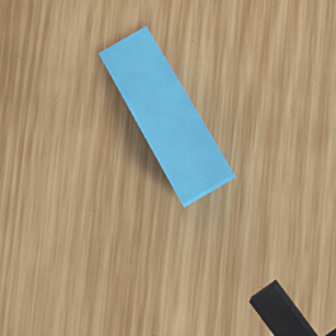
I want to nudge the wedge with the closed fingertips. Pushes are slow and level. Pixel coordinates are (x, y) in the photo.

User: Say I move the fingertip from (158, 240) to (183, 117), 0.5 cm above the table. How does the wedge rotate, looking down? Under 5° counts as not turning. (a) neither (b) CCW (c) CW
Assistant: b
